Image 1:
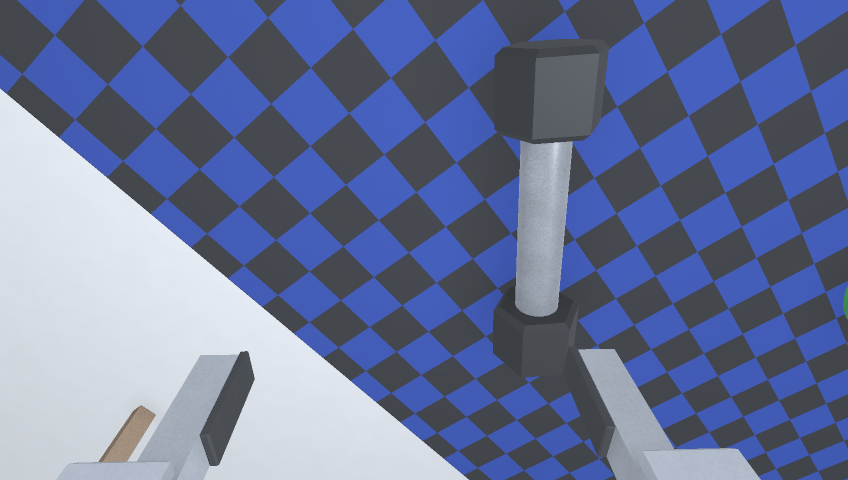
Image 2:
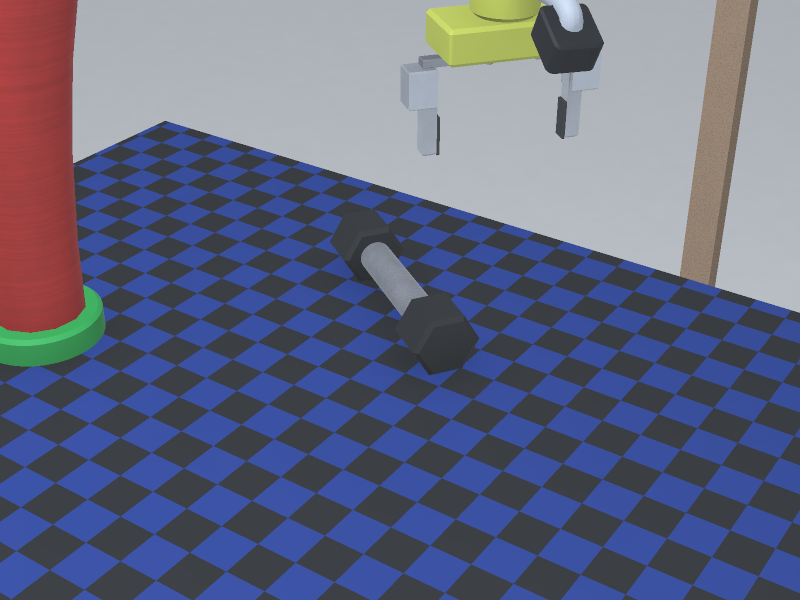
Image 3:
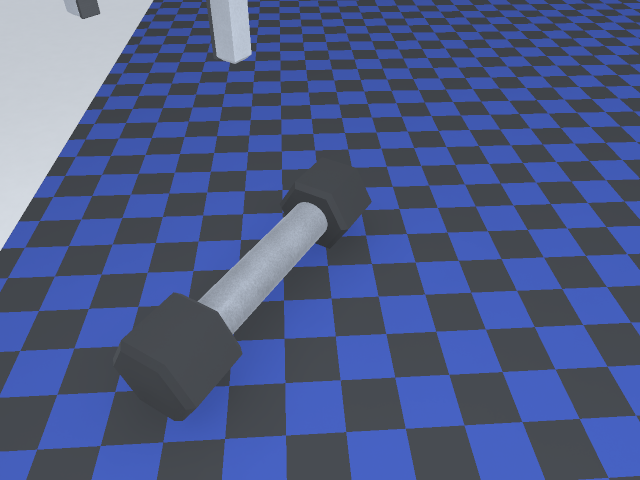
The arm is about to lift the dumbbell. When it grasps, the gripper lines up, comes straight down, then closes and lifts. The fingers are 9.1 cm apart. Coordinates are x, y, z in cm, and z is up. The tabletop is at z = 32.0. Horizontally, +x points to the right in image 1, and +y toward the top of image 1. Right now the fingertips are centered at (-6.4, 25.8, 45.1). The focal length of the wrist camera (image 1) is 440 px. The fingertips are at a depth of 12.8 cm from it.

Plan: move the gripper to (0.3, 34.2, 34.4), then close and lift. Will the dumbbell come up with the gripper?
No

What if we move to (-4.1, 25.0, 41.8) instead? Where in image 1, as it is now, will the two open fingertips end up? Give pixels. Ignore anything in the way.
(350, 314) and (596, 311)

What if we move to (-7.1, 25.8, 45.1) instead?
(229, 365) and (542, 360)

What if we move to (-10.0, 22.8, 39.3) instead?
(222, 322) and (432, 319)
